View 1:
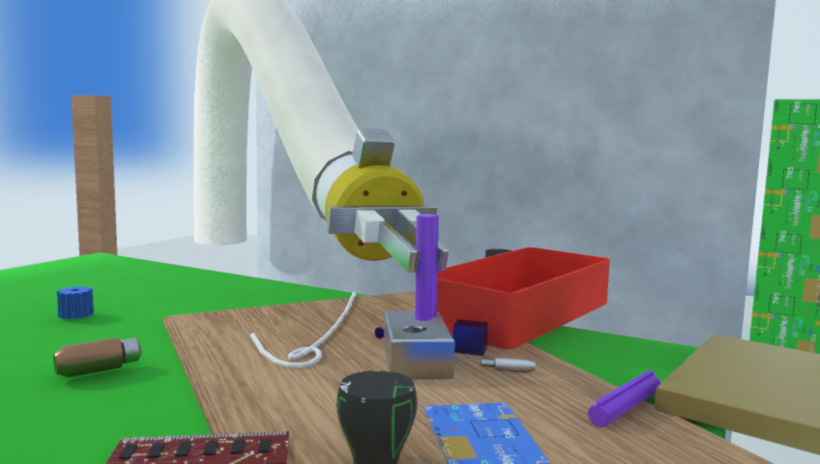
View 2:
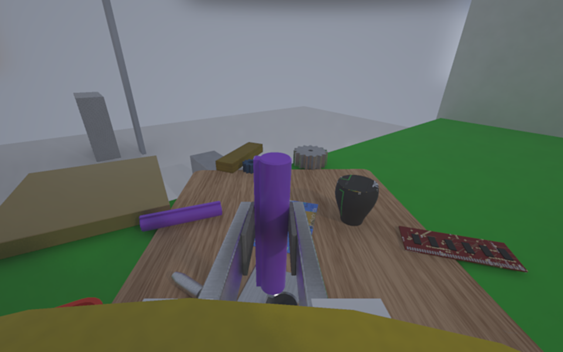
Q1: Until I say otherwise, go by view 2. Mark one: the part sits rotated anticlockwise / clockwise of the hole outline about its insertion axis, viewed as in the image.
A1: anticlockwise
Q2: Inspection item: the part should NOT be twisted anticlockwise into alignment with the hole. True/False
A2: True
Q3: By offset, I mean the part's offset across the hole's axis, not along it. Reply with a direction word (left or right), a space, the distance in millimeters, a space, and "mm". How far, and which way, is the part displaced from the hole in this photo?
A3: left 6.1 mm
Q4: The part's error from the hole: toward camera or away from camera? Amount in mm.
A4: Away from camera, 5.2 mm.
